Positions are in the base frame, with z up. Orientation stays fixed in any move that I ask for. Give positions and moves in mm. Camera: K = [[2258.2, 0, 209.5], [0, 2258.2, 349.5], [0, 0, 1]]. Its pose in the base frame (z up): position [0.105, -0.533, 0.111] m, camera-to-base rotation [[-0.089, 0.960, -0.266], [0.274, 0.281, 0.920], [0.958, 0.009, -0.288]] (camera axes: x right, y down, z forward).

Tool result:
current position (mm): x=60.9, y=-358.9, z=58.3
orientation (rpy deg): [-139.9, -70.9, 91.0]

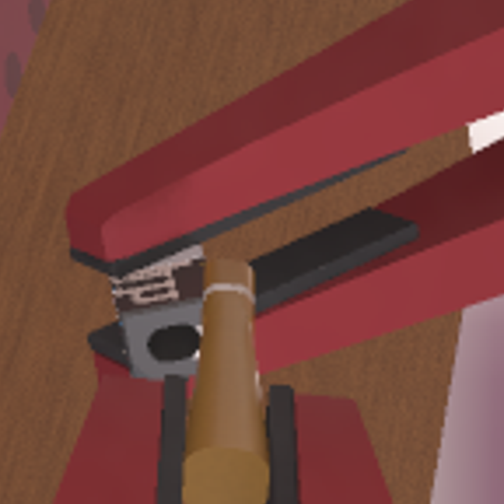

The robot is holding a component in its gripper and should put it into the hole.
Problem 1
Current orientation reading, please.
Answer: [-139.9, -70.9, 91.0]
